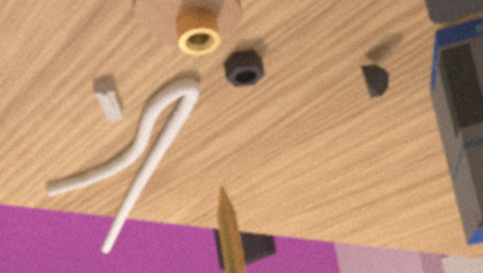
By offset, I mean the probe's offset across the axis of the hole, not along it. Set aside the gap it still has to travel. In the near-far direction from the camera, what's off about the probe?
It's too near the camera.
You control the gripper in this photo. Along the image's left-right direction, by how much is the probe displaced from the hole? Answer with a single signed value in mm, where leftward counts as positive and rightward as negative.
+1 mm
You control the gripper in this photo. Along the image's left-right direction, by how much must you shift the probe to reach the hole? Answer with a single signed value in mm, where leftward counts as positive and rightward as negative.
-1 mm
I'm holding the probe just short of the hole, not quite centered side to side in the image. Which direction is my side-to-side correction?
Rightward.
